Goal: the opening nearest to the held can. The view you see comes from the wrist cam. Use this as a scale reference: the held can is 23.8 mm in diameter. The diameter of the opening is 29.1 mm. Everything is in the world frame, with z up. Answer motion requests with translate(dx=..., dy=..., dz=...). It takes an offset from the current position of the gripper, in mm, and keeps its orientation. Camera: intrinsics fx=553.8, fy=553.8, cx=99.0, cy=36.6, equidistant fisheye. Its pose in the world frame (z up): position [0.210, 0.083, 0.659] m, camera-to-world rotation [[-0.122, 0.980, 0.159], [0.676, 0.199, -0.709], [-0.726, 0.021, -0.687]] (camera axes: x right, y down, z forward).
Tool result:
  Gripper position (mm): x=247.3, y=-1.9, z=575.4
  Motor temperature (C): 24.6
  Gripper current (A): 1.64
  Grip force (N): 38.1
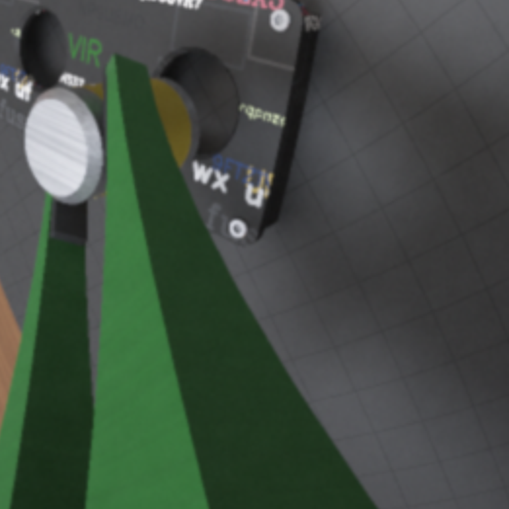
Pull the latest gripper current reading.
1.64 A
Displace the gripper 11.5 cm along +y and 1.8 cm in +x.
translate(dx=18.0, dy=115.0, dz=0.0)
